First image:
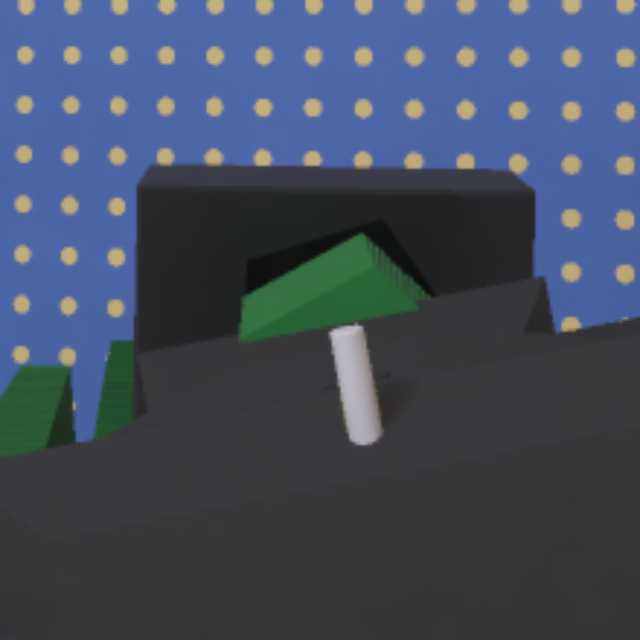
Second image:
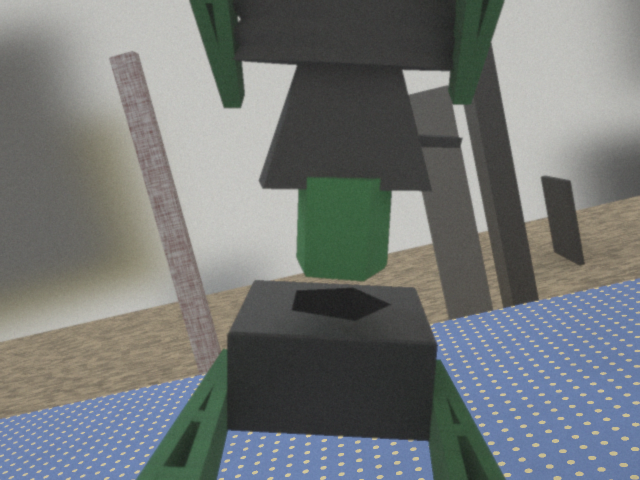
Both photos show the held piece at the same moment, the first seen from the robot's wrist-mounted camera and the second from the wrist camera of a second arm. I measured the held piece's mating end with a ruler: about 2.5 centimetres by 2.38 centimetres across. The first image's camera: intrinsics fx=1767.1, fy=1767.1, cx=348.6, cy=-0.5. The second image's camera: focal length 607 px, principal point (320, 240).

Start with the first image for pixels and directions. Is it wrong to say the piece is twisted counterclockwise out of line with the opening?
No
